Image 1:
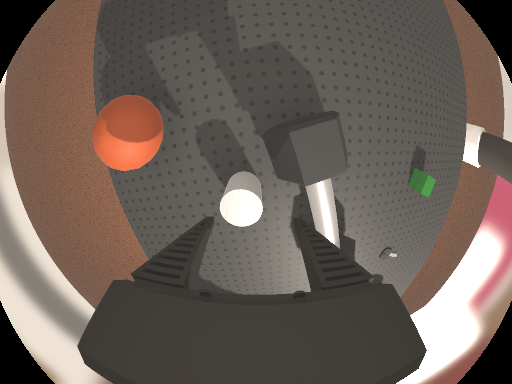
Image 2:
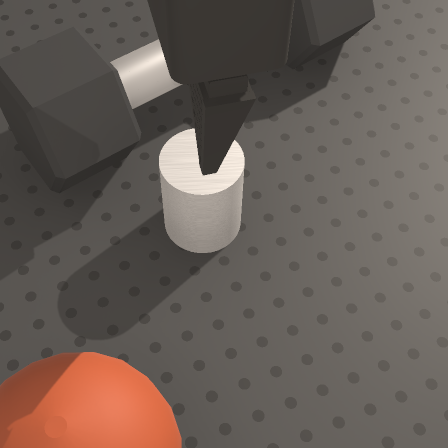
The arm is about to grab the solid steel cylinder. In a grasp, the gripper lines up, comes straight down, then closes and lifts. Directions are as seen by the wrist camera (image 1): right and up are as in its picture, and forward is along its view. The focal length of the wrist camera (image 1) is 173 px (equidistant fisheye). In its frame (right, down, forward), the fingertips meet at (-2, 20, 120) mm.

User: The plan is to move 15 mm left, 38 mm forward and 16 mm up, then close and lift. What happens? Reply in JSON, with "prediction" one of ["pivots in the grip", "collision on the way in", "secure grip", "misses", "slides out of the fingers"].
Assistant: {"prediction": "secure grip"}

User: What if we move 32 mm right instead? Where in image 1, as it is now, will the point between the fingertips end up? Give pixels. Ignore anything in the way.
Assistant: (297, 220)

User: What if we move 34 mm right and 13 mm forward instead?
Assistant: (296, 218)

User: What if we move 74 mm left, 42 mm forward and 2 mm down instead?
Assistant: (181, 213)

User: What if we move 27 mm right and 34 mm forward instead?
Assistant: (283, 214)

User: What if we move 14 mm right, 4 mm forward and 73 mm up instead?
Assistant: (271, 122)

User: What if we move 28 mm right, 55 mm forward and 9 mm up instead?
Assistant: (282, 202)

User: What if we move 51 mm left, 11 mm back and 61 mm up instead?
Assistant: (181, 134)
